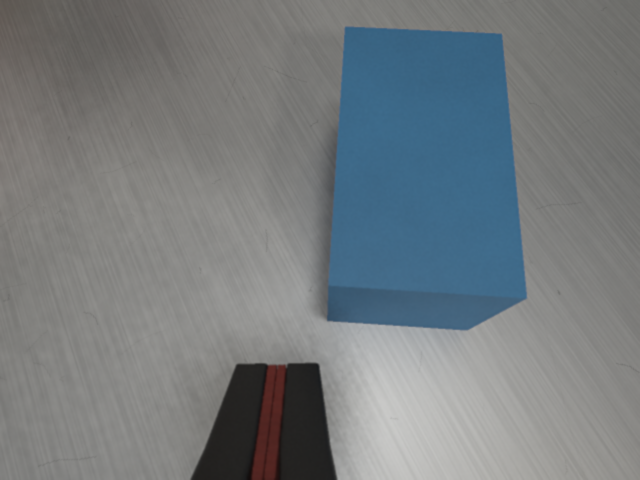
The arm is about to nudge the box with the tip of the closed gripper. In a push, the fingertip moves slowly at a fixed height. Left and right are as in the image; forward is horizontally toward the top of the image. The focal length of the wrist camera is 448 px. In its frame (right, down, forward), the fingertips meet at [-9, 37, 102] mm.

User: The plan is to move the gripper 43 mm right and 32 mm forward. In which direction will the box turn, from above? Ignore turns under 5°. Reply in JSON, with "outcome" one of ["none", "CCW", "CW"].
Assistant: {"outcome": "CCW"}
